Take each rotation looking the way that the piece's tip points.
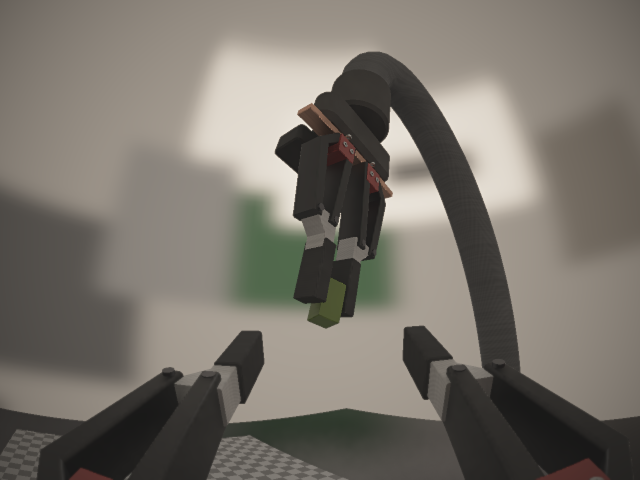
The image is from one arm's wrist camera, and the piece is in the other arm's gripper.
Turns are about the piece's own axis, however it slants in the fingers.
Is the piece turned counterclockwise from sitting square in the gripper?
no
